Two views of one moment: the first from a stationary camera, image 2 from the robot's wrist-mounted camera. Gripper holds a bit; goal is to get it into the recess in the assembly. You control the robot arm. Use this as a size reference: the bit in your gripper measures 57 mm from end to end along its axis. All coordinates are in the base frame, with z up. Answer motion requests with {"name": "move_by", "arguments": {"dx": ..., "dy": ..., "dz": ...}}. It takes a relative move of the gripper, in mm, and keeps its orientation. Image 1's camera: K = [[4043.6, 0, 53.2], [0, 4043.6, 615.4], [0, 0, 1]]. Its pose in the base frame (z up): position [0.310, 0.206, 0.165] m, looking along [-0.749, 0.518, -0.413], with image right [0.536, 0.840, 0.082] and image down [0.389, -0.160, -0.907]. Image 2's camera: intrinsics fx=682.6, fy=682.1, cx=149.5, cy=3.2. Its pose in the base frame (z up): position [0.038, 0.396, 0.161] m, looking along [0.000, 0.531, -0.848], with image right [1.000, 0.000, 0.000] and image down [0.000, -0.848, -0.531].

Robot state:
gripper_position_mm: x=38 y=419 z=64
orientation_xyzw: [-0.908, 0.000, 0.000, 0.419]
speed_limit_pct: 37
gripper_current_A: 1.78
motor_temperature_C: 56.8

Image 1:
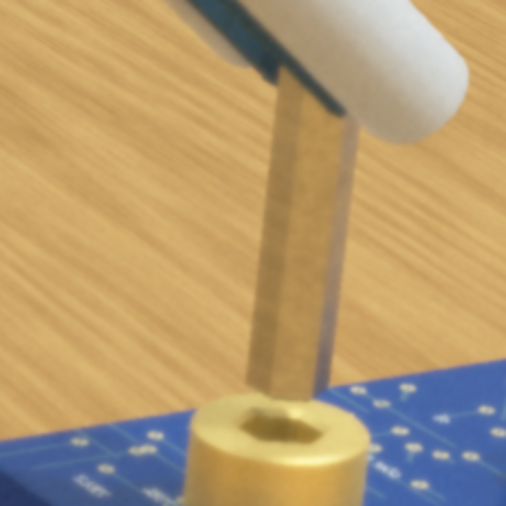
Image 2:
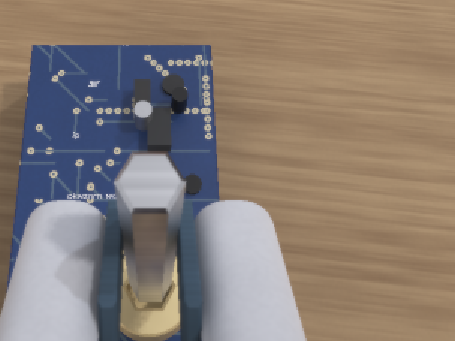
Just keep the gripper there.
{"name": "move_by", "arguments": {"dx": 0, "dy": 0, "dz": 0}}
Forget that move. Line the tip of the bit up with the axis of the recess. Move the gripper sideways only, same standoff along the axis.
{"name": "move_by", "arguments": {"dx": 0, "dy": 0, "dz": 0}}
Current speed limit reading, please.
37%
